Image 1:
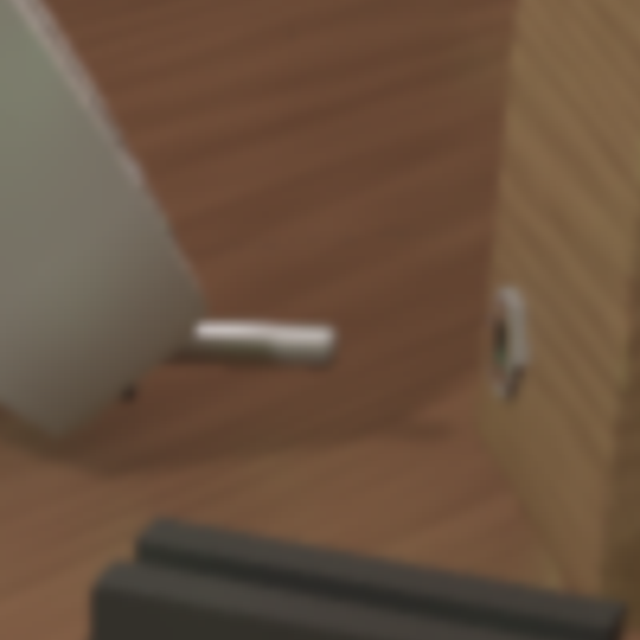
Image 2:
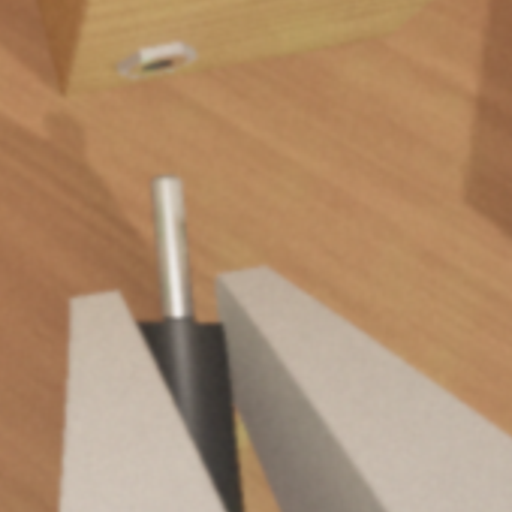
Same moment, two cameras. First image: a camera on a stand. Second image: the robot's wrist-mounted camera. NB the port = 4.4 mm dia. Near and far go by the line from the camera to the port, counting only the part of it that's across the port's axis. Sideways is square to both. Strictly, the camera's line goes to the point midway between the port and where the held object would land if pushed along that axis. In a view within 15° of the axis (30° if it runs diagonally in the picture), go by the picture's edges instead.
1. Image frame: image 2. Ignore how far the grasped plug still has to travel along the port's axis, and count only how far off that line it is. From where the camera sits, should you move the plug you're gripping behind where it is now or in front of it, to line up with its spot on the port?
In front

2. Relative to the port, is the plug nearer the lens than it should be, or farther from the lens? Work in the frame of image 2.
Farther

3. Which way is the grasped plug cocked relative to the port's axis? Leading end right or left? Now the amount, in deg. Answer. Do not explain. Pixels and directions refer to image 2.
right, 10 degrees

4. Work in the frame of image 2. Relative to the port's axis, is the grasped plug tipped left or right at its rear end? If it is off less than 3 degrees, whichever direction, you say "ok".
left
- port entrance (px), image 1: (500, 343)
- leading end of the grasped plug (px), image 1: (336, 348)
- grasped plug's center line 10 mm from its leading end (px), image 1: (225, 344)
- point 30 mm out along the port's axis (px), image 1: (173, 343)
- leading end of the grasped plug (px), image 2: (165, 176)
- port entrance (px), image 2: (157, 65)
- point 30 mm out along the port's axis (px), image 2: (225, 294)
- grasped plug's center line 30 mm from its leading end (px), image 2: (188, 426)
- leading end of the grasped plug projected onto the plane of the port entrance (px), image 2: (135, 72)
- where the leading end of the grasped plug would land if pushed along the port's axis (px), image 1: (492, 348)

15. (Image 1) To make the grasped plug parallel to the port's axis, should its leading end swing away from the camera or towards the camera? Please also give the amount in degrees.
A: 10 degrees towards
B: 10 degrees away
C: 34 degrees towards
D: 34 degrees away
B

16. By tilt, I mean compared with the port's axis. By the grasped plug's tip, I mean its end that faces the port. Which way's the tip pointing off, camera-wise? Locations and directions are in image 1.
Toward the camera.
